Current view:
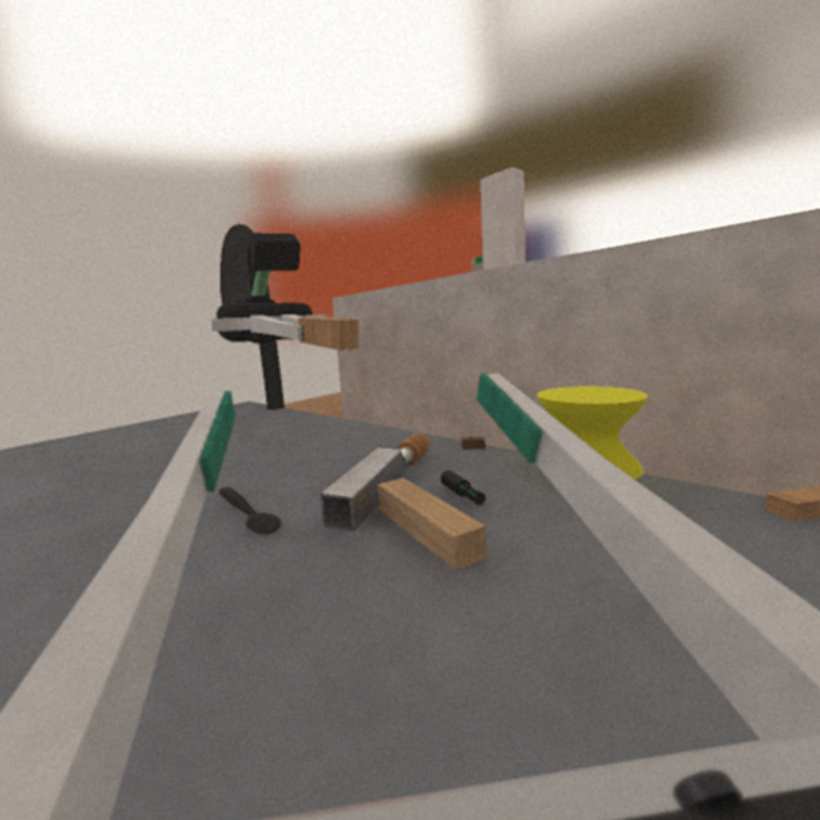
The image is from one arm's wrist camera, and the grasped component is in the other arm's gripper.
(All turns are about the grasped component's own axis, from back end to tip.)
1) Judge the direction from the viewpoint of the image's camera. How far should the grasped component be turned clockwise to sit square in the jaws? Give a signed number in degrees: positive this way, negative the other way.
0
